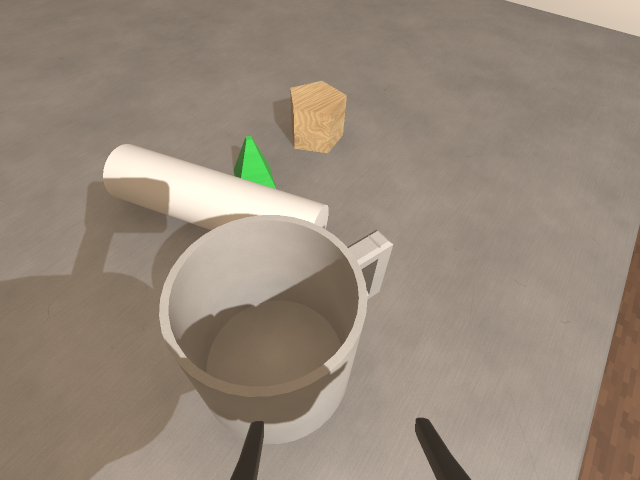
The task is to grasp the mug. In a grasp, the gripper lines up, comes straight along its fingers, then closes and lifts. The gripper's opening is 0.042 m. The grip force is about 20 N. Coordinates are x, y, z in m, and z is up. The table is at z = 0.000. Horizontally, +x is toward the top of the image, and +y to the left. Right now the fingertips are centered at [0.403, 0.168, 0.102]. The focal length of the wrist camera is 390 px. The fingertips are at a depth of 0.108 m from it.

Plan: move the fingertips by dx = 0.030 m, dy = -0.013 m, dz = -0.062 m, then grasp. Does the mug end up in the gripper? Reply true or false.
false

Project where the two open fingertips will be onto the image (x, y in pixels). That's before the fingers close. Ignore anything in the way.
[309, 388] and [402, 387]

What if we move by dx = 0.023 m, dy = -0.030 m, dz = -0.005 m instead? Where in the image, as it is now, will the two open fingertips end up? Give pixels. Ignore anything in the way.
[365, 354] and [492, 353]

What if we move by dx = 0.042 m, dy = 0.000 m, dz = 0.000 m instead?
[275, 294] and [396, 294]
